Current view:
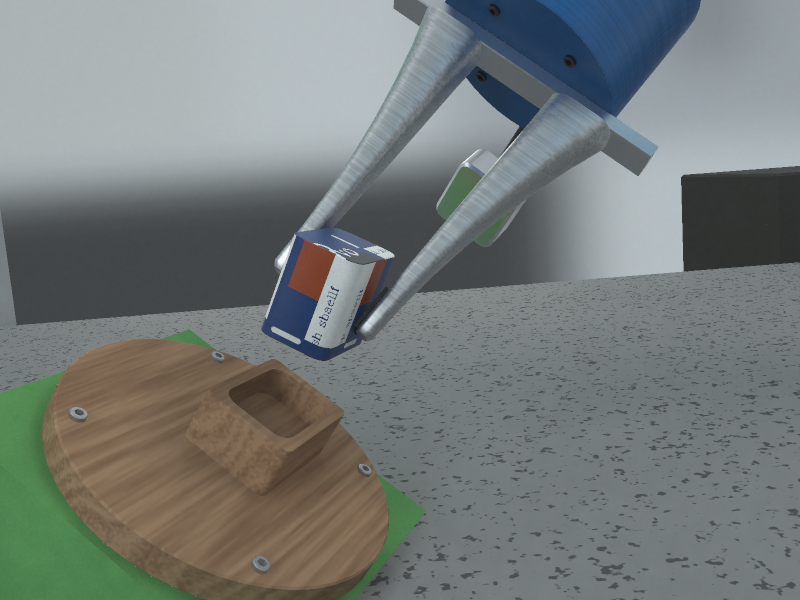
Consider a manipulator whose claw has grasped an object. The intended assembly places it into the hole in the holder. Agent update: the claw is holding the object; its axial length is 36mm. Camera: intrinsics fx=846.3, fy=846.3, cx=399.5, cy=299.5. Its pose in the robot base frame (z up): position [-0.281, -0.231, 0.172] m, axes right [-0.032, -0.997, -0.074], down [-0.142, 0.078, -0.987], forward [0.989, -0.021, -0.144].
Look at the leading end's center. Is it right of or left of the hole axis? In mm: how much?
left, 2.0 mm

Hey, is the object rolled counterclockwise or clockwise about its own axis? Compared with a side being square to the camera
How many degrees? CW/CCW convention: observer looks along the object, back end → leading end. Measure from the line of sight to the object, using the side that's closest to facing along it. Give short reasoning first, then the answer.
Across its leading end, its midline runs from [281, 320] to [344, 352]
Square to the camera, that would run from [277, 323] to [347, 349]
So it's rolled about 19° clockwise
=> clockwise, 19°

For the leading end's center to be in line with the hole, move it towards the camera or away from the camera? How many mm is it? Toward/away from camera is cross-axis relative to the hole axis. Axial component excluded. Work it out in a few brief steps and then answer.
Leading end at [312, 336], hole at [281, 401]
Gap along the axis ≈ 33.0 mm
Pushed straight in, it lands at [271, 407]
Its miss has a component of 9.8 px towards the camera
Scale that way ≈ 1.32 px/mm
Offset = 9.8 / 1.32 = 7.4 mm
=> away, 7.4 mm

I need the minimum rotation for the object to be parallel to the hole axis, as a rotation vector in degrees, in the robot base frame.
[9, -5, -1]

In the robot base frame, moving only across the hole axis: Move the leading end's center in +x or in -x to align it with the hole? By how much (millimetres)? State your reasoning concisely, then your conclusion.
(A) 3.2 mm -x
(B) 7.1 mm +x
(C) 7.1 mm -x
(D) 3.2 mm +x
Move right ≈ 2.0 mm, along [-0.04, -0.82, -0.57]
Move away from the camera ≈ 7.4 mm, along [0.97, -0.16, 0.16]
x: 2.0 × -0.04 + 7.4 × 0.97 = 7.1 mm
=> B

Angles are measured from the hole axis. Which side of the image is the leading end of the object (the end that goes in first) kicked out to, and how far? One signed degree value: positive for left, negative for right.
-9°

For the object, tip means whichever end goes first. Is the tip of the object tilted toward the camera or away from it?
toward

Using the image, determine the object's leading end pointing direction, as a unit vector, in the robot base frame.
[0.13, 0.42, -0.90]

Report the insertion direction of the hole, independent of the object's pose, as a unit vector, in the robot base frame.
[0.22, 0.55, -0.81]

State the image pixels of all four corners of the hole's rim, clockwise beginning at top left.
[222, 393], [277, 366], [334, 409], [285, 442]

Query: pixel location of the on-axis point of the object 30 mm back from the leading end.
[341, 259]

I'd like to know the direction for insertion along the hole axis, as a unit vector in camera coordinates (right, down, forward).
[-0.50, 0.81, 0.32]

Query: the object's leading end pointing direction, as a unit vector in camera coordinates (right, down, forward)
[-0.36, 0.90, 0.25]

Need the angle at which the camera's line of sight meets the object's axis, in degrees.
71°

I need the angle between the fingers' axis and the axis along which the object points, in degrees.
33°

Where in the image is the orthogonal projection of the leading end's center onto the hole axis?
[321, 332]

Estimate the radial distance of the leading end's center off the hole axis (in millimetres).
7.7 mm
